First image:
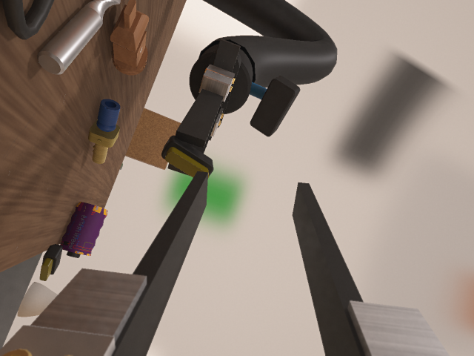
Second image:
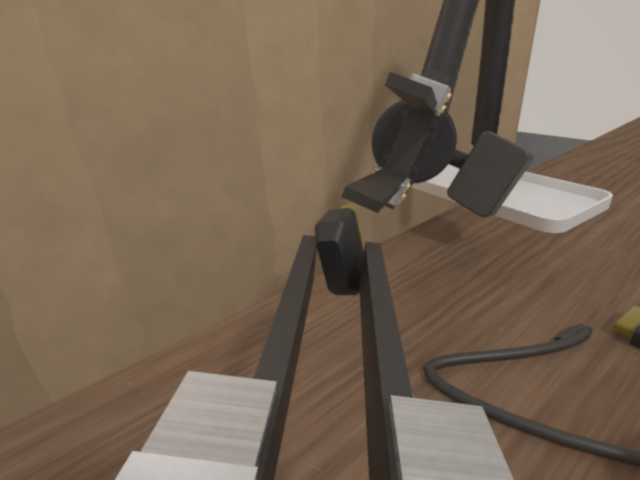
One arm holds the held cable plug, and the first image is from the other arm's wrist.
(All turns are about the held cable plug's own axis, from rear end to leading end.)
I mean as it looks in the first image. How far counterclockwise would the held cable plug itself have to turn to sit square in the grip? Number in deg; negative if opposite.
19
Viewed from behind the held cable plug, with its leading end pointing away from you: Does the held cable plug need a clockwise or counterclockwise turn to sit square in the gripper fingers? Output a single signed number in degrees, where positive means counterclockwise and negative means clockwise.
-19
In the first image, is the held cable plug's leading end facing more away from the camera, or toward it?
Toward
